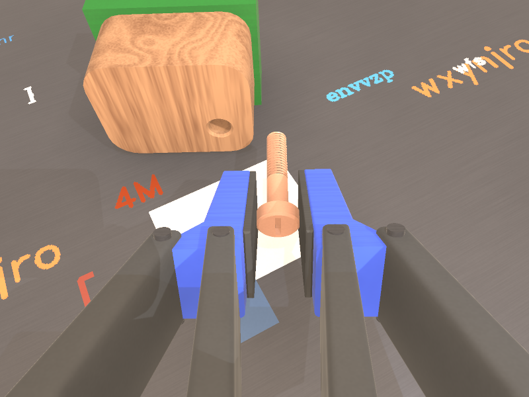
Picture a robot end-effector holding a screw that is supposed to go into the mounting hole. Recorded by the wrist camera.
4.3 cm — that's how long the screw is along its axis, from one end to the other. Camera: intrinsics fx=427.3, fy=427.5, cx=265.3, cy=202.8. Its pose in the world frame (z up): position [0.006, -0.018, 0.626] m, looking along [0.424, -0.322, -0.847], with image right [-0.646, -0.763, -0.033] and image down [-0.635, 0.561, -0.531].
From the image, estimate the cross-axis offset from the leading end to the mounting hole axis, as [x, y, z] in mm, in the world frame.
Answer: [15.3, 18.2, -2.8]
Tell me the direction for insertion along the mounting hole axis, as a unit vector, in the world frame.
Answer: [0.76, -0.64, 0.00]
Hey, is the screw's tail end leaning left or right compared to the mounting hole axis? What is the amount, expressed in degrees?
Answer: 0°
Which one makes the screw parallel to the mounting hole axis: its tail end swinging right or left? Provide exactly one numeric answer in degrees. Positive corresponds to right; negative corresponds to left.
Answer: 0
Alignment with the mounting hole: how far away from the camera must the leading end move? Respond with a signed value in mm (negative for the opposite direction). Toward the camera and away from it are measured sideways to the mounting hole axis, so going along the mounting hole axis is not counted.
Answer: 4.8
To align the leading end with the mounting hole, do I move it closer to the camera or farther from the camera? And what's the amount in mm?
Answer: Farther, 4.8 mm
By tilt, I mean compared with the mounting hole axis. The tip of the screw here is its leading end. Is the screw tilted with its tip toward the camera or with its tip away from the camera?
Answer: It's tilted 4° with its tip away from the camera.
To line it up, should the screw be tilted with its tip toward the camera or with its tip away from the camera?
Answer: Tilt it 4° with its tip toward the camera.
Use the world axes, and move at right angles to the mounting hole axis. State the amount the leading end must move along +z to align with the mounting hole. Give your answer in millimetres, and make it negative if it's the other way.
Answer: -2.8
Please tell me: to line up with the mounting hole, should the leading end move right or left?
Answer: Left
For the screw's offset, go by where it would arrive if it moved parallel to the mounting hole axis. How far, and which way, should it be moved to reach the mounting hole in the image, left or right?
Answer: 23.4 mm left
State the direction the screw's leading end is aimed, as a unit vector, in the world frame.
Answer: [0.76, -0.64, -0.08]
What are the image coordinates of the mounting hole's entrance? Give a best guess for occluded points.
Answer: (219, 128)
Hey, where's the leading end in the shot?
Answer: (276, 138)
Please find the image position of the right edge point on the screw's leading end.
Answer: (285, 138)
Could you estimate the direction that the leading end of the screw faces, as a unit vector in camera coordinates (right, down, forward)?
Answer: [0.00, -0.80, 0.60]
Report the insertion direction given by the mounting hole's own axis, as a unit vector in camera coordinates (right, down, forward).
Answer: [0.00, -0.85, 0.53]
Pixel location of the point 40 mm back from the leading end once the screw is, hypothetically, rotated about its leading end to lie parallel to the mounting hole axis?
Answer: (278, 225)
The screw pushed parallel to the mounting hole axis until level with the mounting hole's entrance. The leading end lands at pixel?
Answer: (276, 122)
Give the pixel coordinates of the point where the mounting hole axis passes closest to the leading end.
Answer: (218, 144)
